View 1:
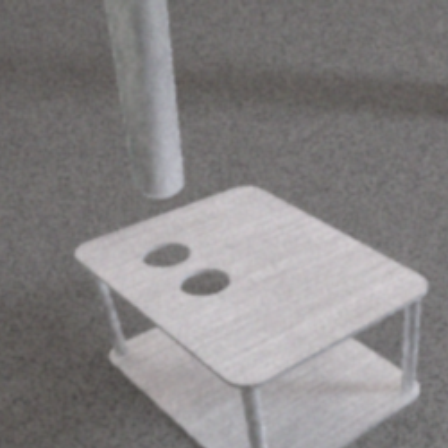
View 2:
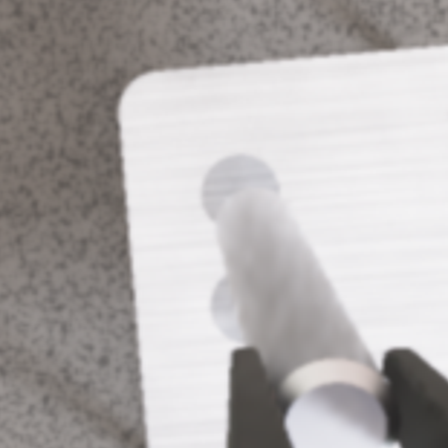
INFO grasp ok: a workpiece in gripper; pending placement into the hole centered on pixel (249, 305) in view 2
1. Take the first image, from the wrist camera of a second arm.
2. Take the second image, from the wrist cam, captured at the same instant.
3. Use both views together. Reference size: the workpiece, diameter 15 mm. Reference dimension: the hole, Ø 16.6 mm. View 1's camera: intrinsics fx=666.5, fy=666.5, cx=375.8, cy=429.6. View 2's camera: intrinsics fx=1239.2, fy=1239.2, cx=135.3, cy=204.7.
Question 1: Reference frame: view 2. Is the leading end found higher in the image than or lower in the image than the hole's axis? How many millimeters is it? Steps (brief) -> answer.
Leading end at [254, 224], hole at [249, 305]
Gap along the axis ≈ 24.9 mm
Pushed straight in, it lands at [245, 215]
Its miss has a component of 90.7 px up in the image
Scale that way ≈ 4.79 px/mm
Offset = 90.7 / 4.79 = 18.9 mm
Answer: Higher, 18.9 mm
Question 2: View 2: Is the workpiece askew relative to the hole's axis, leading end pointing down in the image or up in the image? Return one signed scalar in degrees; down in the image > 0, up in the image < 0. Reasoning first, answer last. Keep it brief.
Leading end at [254, 224]
50 mm back along its center line: [285, 304]
If it were straight, that would be at [277, 251]
The difference has a component of 52.8 px down in the image
At about 6.75 px/mm, that's 52.8 / 6.75 = 7.8 mm
Its rear end leans asin(7.8 / 50) = 9° that way, so its leading end points up in the image
Answer: -9
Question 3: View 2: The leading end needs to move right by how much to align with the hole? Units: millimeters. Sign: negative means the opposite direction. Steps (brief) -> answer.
Leading end at [254, 224], hole at [249, 305]
Gap along the axis ≈ 24.9 mm
Pushed straight in, it lands at [245, 215]
Its miss has a component of 4.2 px left
Scale that way ≈ 4.83 px/mm
Offset = 4.2 / 4.83 = 0.9 mm
Answer: 0.9
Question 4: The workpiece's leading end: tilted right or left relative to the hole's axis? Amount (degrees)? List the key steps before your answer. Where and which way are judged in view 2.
Leading end at [254, 224]
50 mm back along its center line: [285, 304]
If it were straight, that would be at [277, 251]
The difference has a component of 8.9 px right
At about 6.81 px/mm, that's 8.9 / 6.81 = 1.3 mm
Its rear end leans asin(1.3 / 50) = 1° that way, so its leading end points left
Answer: Left, 1 degree
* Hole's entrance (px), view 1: [204, 281]
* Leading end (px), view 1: [159, 188]
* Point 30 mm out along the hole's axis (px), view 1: [187, 193]
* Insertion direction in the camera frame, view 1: [-0.01, 0.71, 0.70]
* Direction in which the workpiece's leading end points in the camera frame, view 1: [-0.13, 0.63, 0.77]
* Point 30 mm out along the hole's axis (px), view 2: [260, 329]
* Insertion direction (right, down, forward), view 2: [0.03, -0.06, 1.00]
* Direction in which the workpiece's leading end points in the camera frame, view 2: [0.00, -0.22, 0.98]
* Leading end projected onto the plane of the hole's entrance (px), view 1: [175, 258]
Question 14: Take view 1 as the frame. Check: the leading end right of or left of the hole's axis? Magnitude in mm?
Left, 7.9 mm
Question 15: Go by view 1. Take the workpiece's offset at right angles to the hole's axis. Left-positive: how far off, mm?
7.9 mm
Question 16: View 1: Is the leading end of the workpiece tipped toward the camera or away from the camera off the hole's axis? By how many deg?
Away, 8 degrees
